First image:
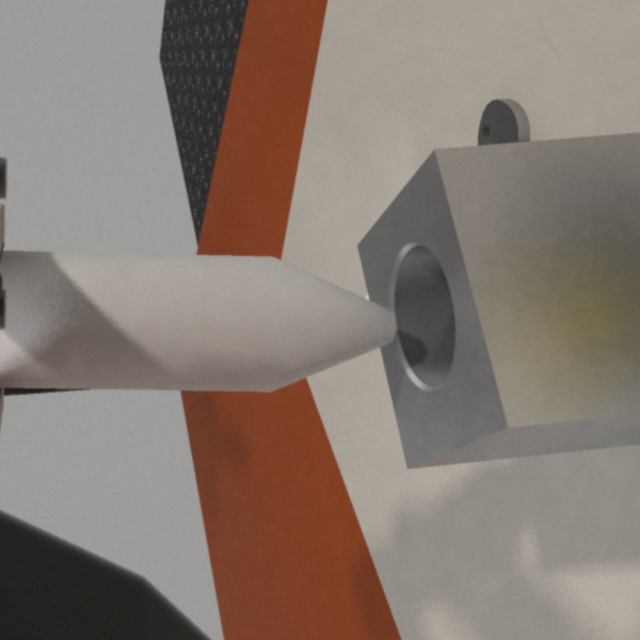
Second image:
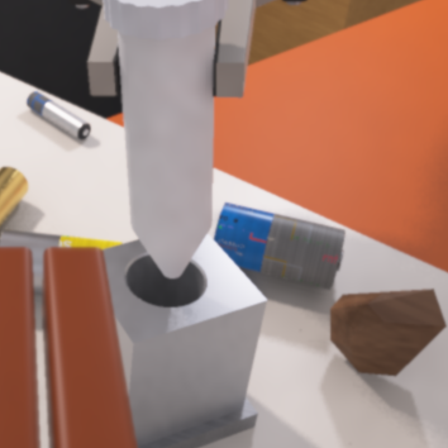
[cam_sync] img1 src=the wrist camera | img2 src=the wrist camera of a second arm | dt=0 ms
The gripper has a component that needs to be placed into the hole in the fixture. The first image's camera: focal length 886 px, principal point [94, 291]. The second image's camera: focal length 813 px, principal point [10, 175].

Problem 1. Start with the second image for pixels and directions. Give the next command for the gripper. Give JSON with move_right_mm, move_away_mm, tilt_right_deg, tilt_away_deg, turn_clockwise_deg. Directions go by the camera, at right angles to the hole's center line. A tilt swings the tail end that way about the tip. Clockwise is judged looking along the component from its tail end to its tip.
{"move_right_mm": -1.9, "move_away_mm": 1.8, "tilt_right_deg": 6, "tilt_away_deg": 3, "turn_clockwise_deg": 0}
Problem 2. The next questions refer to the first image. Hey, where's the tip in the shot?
[389, 326]
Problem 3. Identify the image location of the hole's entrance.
[419, 316]
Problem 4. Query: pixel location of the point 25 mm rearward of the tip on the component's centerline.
[252, 323]
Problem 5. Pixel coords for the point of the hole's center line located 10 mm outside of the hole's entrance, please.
[365, 321]
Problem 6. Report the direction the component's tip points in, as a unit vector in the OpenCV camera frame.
[1.00, 0.02, 0.05]
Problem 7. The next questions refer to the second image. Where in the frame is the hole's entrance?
[165, 277]
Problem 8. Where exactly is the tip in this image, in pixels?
[172, 271]
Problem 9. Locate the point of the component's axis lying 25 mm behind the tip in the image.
[170, 212]
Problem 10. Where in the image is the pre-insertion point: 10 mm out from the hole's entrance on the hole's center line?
[168, 254]
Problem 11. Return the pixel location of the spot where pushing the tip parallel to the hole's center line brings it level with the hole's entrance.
[171, 282]
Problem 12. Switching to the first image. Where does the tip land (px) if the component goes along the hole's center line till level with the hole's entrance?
[414, 324]
